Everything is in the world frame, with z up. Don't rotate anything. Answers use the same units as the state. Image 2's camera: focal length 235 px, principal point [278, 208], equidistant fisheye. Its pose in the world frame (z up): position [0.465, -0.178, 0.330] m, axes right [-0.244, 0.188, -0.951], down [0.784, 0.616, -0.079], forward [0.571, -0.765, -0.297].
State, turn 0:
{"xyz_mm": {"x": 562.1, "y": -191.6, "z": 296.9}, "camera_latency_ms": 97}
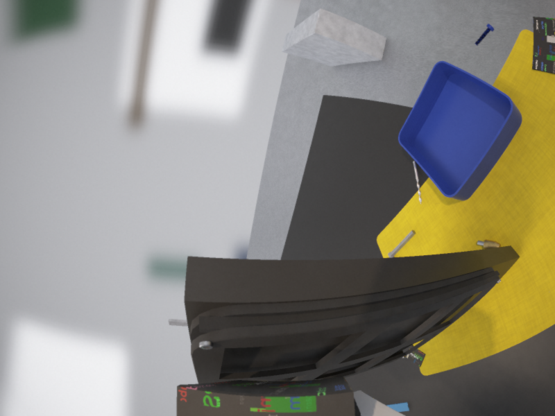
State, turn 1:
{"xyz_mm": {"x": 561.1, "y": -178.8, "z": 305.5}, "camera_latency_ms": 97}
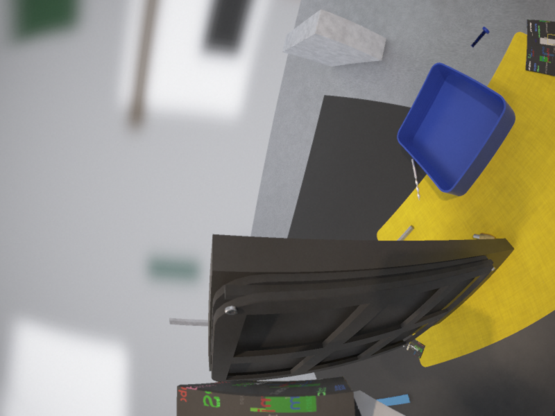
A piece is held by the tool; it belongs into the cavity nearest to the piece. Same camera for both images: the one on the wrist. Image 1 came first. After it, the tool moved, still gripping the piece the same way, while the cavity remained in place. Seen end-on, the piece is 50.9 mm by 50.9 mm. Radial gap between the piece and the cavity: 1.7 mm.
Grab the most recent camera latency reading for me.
97 ms
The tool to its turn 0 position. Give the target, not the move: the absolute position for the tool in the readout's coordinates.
{"x": 562.1, "y": -191.6, "z": 296.9}
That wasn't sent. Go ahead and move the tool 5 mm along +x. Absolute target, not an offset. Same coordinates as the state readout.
{"x": 566.1, "y": -178.8, "z": 305.5}
